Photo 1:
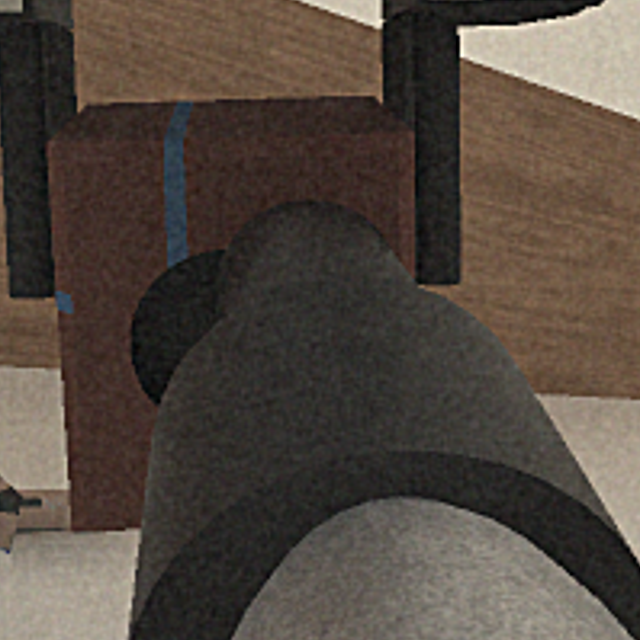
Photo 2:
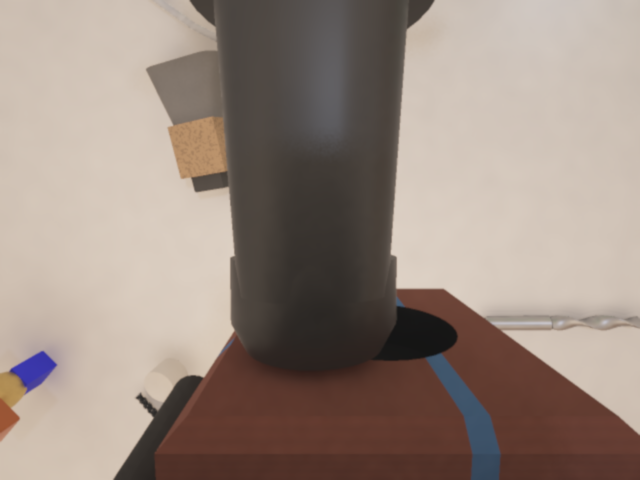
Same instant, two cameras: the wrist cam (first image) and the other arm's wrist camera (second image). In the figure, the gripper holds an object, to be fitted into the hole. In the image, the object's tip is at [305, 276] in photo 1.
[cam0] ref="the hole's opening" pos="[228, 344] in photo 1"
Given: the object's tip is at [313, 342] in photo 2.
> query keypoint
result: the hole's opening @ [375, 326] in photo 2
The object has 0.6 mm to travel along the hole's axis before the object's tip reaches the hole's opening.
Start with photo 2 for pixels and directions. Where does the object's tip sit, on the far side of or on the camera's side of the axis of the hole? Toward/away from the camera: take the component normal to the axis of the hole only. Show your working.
Photo 2: tip at [313, 342], hole at [375, 326]
Photo 1: tip at [305, 276], hole at [228, 344]
Let g be the gap along the axis, d the offset away from photo 2's camera, and s the offset to the right in photo 2
s ≈ -6.7 mm
In photo 2 it looks -2.0 mm out along the axis: 0.94 g + 0.34 d + 0.03 s = -2.0
In photo 1 it looks -6.1 mm out along the axis: 0.32 g + 0.95 d - 0.05 s = -6.1
Solving: g = 0.6 mm, d = -7.0 mm
So: Camera's side
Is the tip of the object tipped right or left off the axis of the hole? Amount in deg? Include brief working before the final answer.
Tip at [313, 342]
20 mm back along its center line: [313, 141]
If it were straight, that would be at [313, 138]
The difference has a component of 2.0 px left
At about 10.37 px/mm, that's 2.0 / 10.37 = 0.2 mm
Its back end leans asin(0.2 / 20) = 1° that way, so its tip points right
So: Right, 1°
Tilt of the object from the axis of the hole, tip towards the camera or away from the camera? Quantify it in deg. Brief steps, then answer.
Tip at [313, 342]
20 mm back along its center line: [313, 141]
If it were straight, that would be at [313, 138]
The difference has a component of 2.8 px away from the camera
At about 1.98 px/mm, that's 2.8 / 1.98 = 1.4 mm
Its back end leans asin(1.4 / 20) = 4° that way, so its tip points towards the camera
So: Towards, 4°
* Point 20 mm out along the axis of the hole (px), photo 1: [228, 430]
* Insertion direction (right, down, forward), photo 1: [-0.02, -0.20, 0.98]
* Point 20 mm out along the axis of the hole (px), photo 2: [379, 154]
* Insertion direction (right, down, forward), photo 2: [0.00, 0.99, 0.12]
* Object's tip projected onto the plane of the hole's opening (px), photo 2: [314, 348]
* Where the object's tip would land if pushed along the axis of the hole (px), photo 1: [305, 274]
